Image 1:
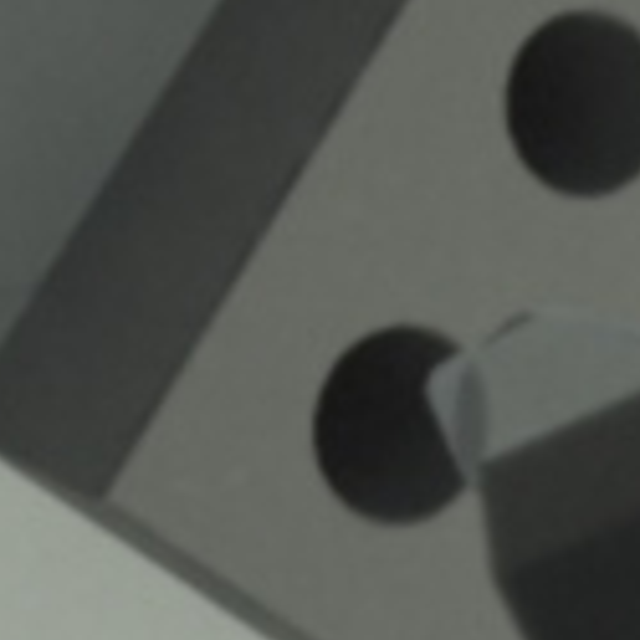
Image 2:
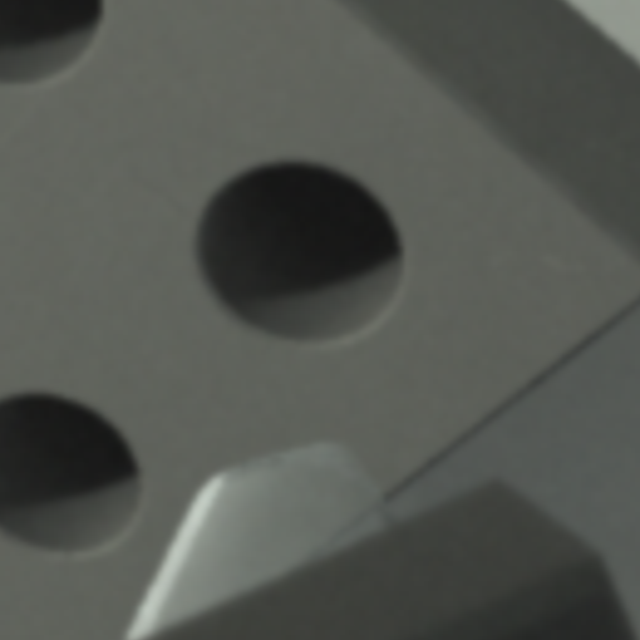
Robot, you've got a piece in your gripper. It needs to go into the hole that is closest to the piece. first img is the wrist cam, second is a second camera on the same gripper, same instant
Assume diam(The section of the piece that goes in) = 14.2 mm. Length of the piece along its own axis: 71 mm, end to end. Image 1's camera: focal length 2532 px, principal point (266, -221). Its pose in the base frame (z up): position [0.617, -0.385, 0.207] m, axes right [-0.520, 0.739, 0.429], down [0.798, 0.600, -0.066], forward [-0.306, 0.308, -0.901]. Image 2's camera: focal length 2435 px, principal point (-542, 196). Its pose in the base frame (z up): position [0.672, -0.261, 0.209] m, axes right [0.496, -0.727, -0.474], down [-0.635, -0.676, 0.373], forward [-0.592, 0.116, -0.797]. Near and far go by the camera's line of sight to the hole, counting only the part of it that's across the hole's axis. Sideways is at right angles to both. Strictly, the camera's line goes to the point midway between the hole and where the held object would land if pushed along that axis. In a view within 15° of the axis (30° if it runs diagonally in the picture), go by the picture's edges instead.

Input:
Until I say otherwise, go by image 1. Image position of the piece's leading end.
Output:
(450, 388)
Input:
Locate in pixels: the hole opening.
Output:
(400, 424)
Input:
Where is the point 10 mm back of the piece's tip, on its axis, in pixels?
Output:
(526, 411)
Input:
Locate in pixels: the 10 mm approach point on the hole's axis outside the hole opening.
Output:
(466, 446)
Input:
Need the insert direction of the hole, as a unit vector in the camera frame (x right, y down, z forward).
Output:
[-0.43, 0.07, 0.90]
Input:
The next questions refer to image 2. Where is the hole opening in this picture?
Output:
(299, 255)
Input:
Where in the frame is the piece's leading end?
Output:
(332, 465)
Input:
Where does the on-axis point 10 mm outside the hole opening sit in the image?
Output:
(272, 309)
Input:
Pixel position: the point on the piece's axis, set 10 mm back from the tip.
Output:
(303, 535)
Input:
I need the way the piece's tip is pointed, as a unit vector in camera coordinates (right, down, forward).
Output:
[0.47, -0.37, 0.80]
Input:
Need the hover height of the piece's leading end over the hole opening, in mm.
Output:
19.7 mm
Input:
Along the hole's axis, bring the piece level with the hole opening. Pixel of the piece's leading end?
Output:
(381, 345)
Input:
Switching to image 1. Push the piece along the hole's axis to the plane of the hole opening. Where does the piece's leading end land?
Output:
(322, 349)
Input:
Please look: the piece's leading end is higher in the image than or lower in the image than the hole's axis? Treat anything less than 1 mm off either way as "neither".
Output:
higher
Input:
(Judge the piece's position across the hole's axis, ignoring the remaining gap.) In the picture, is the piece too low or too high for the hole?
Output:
It's too high in the picture.
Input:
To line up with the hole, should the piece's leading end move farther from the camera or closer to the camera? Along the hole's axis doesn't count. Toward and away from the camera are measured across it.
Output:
farther
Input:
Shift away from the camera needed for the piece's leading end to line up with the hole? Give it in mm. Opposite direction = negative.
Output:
8.4
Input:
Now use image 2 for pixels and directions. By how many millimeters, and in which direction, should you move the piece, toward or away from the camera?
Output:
4.4 mm toward the camera
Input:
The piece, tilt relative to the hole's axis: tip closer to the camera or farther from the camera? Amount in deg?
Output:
0°
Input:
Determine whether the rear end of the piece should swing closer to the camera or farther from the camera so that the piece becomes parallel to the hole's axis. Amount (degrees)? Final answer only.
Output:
0°
